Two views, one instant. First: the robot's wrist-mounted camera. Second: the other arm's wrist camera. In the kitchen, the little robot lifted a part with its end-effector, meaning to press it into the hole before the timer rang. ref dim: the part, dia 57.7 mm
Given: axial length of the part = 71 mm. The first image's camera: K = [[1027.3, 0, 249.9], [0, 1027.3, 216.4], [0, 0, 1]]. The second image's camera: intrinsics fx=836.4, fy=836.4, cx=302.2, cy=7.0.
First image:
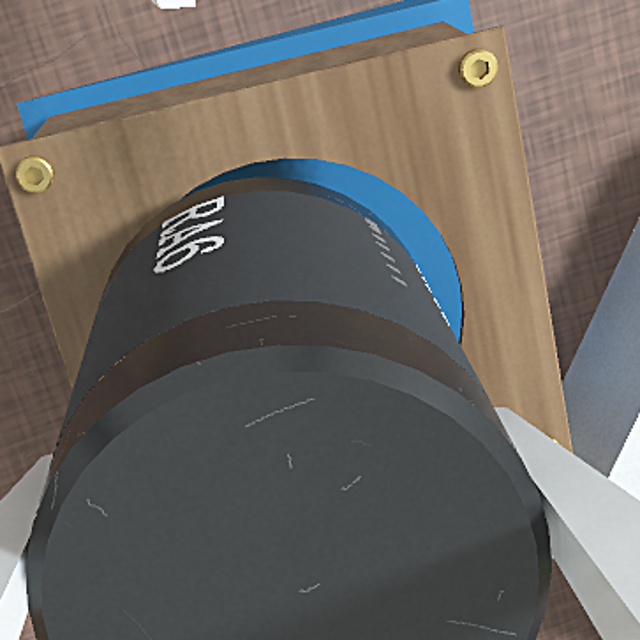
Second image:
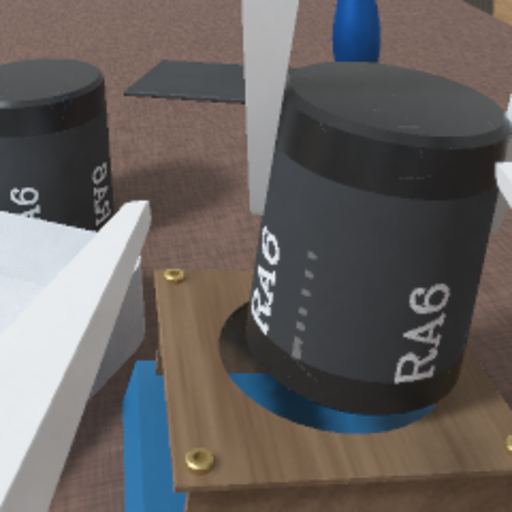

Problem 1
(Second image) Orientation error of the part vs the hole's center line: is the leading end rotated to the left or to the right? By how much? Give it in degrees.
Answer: 0 degrees
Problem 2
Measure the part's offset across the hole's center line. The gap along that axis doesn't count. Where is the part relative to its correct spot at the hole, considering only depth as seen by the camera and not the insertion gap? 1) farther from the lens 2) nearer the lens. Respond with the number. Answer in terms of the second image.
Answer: 1
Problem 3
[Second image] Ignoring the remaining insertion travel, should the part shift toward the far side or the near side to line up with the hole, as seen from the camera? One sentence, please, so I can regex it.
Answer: It should shift toward the near side.
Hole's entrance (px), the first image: [292, 325]
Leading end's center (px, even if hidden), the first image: [264, 334]
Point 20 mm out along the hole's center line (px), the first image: [301, 376]
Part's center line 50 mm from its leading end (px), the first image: [280, 491]
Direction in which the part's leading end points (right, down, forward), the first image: [-0.03, -0.29, 0.96]
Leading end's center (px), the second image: [351, 345]
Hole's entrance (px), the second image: [331, 352]
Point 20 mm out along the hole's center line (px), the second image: [343, 285]
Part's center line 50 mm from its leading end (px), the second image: [382, 172]
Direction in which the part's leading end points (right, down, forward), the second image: [-0.14, 0.97, 0.21]
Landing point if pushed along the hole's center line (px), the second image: [350, 353]
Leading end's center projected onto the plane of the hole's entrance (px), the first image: [263, 328]
